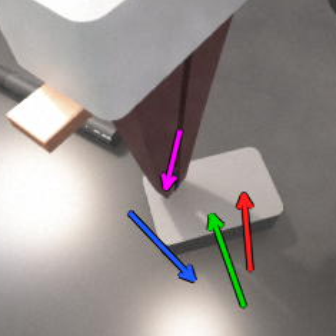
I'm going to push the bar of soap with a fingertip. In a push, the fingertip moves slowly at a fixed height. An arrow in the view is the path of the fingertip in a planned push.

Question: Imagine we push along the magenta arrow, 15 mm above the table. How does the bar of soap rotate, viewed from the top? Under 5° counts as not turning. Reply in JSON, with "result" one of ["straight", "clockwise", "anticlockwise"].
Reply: {"result": "anticlockwise"}
